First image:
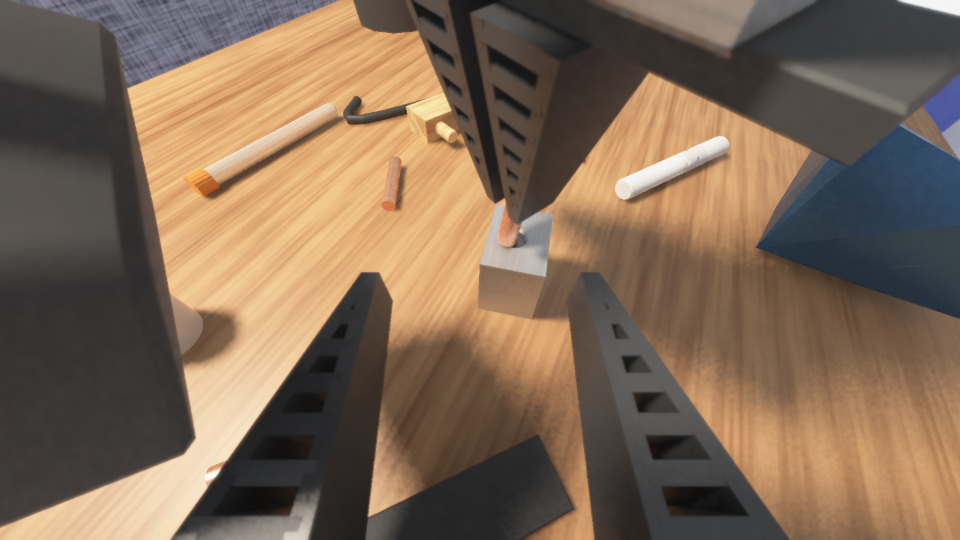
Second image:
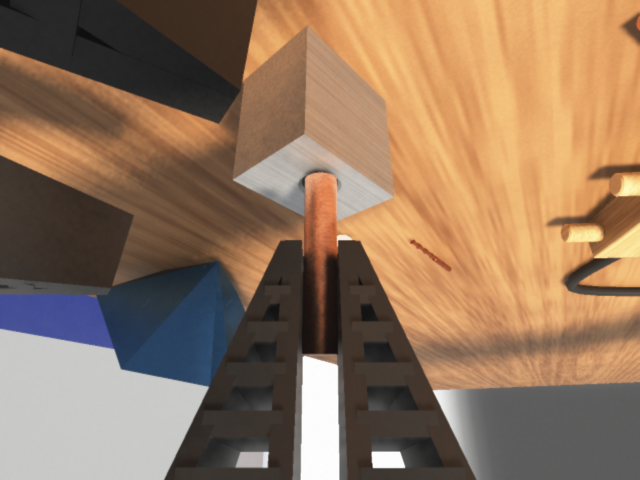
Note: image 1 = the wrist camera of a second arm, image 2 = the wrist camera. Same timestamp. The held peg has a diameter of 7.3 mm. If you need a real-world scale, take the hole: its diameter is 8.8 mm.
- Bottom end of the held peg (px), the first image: (506, 239)
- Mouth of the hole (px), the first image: (514, 237)
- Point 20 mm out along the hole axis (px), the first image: (521, 197)
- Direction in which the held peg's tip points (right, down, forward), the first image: [-0.14, 0.64, 0.76]
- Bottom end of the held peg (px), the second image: (320, 180)
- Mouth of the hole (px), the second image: (319, 185)
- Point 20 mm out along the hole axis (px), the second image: (319, 262)
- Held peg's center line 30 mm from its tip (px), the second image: (320, 311)
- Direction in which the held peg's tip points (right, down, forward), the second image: [0.01, -0.95, 0.31]
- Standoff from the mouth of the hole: 1.0 mm
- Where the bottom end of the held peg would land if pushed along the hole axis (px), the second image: (320, 176)
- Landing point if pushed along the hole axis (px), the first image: (506, 241)
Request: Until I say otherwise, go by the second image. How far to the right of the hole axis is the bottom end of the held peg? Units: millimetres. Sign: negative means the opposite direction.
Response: 0.2
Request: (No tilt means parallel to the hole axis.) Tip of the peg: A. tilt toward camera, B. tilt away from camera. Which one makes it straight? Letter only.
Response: B
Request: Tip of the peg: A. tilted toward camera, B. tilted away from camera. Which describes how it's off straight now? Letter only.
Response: A
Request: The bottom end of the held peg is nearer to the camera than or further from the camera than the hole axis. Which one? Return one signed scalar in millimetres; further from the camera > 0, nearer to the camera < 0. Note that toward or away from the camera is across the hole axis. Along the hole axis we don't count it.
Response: -3.8
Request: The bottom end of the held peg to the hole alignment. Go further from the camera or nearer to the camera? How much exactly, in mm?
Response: Further, 3.8 mm
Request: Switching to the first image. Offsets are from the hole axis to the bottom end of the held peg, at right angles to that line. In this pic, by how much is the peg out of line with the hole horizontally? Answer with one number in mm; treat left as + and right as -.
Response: +2.8 mm
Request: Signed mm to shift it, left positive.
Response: -2.8 mm
